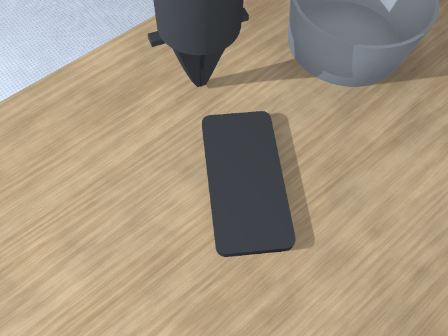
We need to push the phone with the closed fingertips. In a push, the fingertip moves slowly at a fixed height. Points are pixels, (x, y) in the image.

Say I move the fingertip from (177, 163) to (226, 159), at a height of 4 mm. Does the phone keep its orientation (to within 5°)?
No
